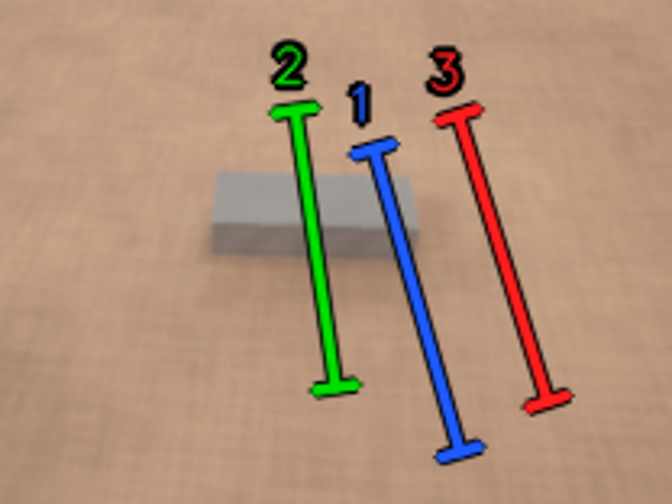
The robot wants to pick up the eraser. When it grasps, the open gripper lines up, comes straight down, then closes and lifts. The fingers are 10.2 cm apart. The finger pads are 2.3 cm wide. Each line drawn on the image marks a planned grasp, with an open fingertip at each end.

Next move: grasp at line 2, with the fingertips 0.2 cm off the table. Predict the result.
It's held firmly, and lifts cleanly.
